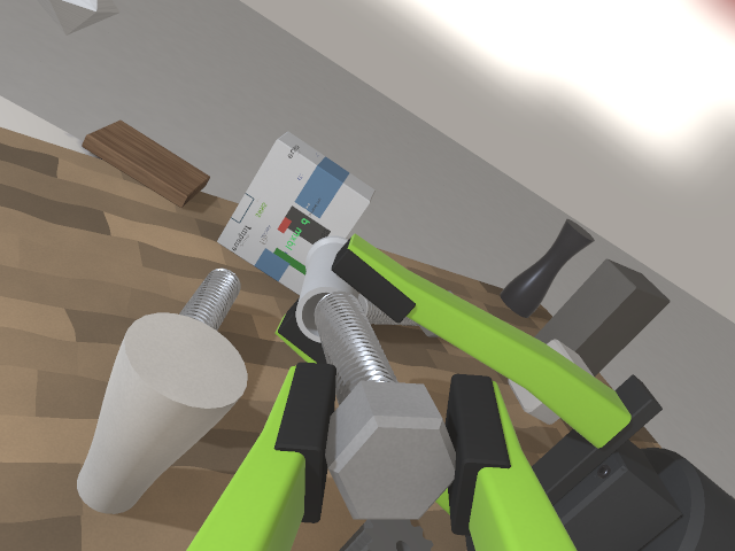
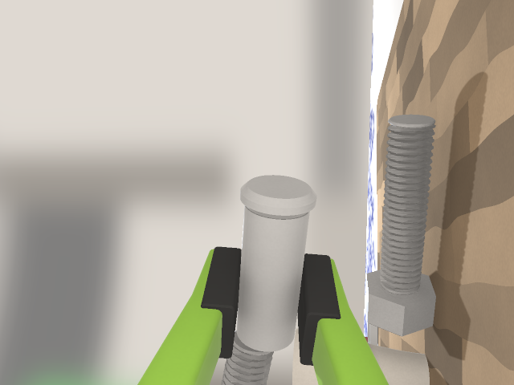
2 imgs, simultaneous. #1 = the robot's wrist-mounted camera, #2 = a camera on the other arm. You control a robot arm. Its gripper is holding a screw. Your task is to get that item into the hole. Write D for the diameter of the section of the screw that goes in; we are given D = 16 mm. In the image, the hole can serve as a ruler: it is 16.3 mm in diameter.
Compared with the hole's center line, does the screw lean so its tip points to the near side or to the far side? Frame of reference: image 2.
Far side

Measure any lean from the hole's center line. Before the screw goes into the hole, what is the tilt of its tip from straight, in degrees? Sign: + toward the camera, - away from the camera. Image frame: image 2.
-9°

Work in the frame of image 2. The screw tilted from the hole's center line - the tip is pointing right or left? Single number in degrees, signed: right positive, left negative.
7

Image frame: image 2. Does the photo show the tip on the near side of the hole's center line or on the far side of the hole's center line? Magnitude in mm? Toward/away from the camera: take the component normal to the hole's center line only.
Near side, 2 mm

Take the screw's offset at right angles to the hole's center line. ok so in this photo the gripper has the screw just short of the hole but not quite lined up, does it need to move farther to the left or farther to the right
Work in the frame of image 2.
farther to the right

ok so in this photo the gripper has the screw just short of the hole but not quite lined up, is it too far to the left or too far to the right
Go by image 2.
too far to the left
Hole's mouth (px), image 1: [326, 315]
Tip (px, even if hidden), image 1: [338, 312]
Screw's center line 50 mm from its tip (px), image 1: [368, 392]
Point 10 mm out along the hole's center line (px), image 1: [324, 328]
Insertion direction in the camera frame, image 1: [0.00, -0.34, 0.94]
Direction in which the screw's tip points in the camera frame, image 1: [-0.19, -0.34, 0.92]
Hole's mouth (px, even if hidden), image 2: [265, 331]
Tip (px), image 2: [253, 339]
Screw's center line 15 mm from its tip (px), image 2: [245, 376]
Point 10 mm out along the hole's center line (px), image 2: [263, 353]
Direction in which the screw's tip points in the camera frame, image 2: [0.19, -0.95, -0.23]
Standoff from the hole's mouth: 3 mm
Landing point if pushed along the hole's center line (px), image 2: [253, 333]
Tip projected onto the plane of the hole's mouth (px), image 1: [338, 309]

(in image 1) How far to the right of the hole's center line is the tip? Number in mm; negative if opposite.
3

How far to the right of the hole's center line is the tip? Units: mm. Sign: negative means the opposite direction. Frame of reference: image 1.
3

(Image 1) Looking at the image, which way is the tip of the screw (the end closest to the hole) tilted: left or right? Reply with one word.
left
